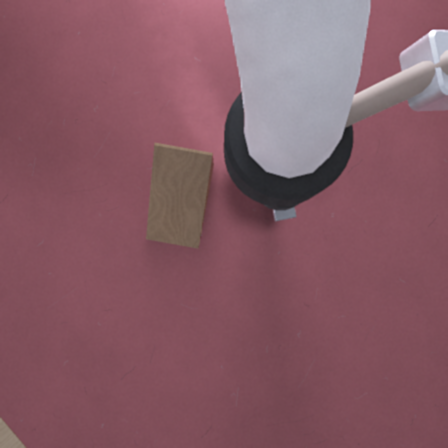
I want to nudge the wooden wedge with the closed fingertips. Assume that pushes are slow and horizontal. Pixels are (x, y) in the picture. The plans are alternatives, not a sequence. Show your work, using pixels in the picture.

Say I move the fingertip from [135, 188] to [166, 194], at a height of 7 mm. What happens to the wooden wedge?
Center of mass: [181, 186]
Looking along the push, its line passes 7 mm right of the center of mass.
Pushing on the right turns it counterclockwise.
Answer: It slides, and turns counterclockwise by about 15° (seen from above).

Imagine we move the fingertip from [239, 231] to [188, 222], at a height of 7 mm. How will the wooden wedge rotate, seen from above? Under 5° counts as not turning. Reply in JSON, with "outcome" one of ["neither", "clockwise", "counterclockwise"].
Center of mass: [181, 186]
Looking along the push, its line passes 27 mm left of the center of mass.
Pushing on the left turns it clockwise.
Answer: {"outcome": "clockwise"}

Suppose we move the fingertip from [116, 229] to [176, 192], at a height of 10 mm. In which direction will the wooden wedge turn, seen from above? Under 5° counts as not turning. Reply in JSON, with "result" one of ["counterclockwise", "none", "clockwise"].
Center of mass: [181, 186]
Looking along the push, its line passes 1 mm right of the center of mass.
The fingertip meets that side 42° from head-on, so it slides along it, and the force ends up right of the center of mass.
That turns it counterclockwise.
Answer: {"result": "counterclockwise"}

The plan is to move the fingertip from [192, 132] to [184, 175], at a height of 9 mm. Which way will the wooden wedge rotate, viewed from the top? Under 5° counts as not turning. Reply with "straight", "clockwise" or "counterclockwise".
Center of mass: [181, 186]
The line of the push goes through the center of mass.
That leaves almost no lever to turn it.
Answer: straight
